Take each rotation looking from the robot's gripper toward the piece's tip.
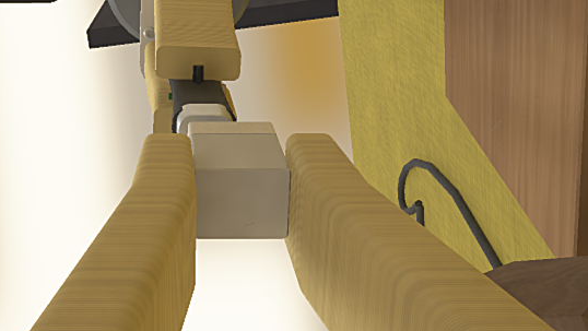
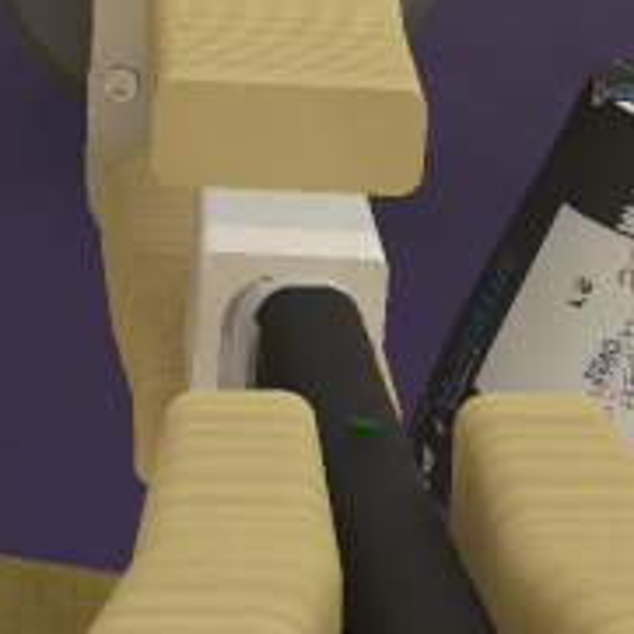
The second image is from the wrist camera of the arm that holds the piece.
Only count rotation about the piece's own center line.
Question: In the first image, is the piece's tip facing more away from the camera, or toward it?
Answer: Toward
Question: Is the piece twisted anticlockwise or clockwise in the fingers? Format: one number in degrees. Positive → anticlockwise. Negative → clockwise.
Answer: -2
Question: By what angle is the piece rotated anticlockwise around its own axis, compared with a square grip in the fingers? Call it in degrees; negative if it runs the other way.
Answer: -2
